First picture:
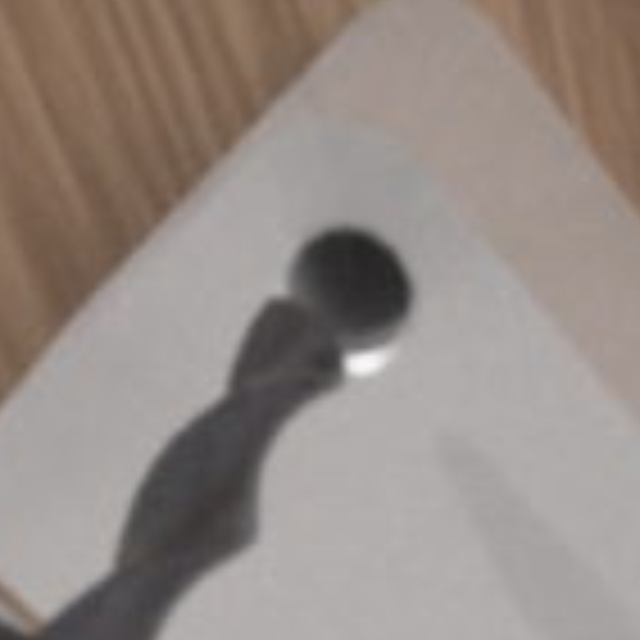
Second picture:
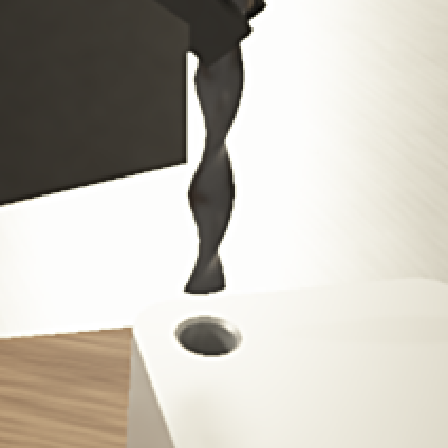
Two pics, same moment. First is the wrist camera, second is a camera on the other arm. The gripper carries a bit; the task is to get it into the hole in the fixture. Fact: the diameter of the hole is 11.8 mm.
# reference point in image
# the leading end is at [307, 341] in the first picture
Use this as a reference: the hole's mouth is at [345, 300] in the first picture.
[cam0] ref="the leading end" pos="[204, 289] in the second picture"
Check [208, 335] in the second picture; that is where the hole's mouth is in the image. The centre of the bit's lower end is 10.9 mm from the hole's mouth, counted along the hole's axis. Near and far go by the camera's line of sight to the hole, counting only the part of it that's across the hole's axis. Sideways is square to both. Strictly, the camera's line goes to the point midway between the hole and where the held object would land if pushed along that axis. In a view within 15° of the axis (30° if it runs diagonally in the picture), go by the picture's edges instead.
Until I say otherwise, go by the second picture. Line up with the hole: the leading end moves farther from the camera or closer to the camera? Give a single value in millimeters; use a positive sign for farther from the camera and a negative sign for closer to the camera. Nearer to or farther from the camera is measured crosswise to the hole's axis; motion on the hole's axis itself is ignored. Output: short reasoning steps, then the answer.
The second picture: leading end at [204, 289], hole at [208, 335]
The first picture: leading end at [307, 341], hole at [345, 300]
Let g be the gap along the axis, d the offset away from the second picture's camera, and s the offset to the right in the second picture
s ≈ -1.6 mm
In the second picture it looks 8.9 mm out along the axis: 0.8 g + 0.6 d = 8.9
In the first picture it looks 4.3 mm out along the axis: 0.48 g - 0.69 d + 0.53 s = 4.3
Solving: g = 11.0 mm, d = 0.2 mm
Answer: -0.2
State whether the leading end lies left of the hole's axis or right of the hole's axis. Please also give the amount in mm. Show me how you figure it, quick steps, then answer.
Leading end at [204, 289], hole at [208, 335]
Gap along the axis ≈ 10.9 mm
Pushed straight in, it lands at [200, 334]
Its miss has a component of 7.8 px left
Scale that way ≈ 4.99 px/mm
Offset = 7.8 / 4.99 = 1.6 mm
Answer: Left, 1.6 mm
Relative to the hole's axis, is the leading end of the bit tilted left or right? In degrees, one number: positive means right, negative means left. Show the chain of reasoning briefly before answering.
Leading end at [204, 289]
30 mm back along its center line: [213, 155]
If it were straight, that would be at [217, 154]
The difference has a component of 3.6 px left
At about 5.43 px/mm, that's 3.6 / 5.43 = 0.7 mm
Its rear end leans asin(0.7 / 30) = 1° that way, so its leading end points right
Answer: 1
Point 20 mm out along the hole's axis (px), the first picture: [283, 412]
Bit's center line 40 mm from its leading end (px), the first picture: [131, 619]
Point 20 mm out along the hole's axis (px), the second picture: [216, 251]
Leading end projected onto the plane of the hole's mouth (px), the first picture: [339, 283]
